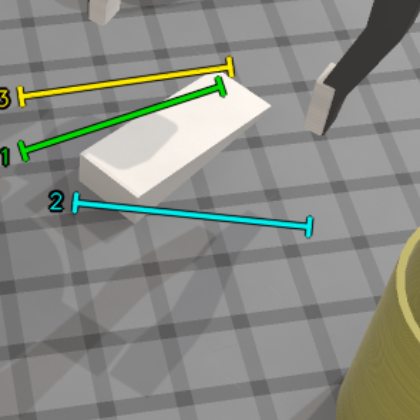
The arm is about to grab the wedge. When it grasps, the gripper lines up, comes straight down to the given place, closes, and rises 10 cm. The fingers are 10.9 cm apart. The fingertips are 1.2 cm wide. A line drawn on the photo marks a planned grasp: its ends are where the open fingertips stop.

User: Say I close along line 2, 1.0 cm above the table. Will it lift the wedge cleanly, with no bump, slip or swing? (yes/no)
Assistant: no
